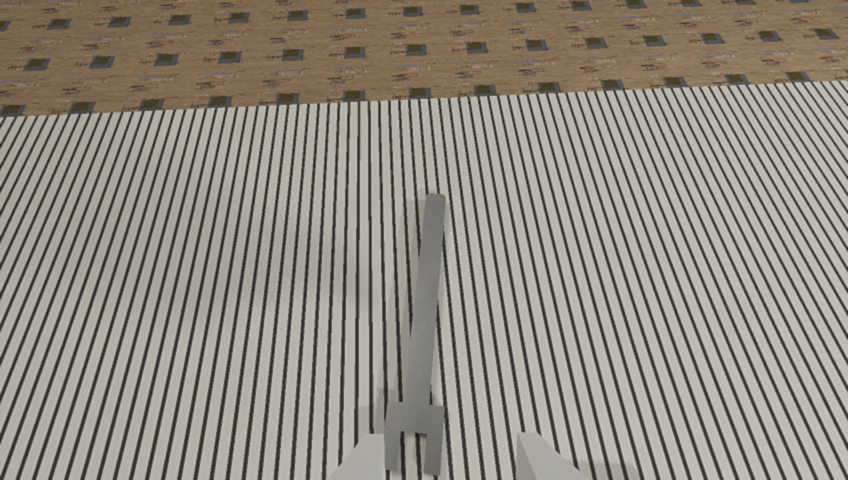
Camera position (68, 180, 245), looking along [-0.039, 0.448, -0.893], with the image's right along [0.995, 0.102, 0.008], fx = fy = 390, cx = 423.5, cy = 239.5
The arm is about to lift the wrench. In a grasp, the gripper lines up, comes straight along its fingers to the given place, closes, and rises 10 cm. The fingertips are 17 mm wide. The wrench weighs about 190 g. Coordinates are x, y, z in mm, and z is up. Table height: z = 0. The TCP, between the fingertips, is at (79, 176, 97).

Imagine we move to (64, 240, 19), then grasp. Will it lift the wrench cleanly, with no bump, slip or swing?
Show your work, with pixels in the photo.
Open fingertips: (387, 322) and (462, 322)
Their height above the table: 19 mm
Way in: clear.
Between the pads: nothing. They close 7 mm short of it.
Answer: No.
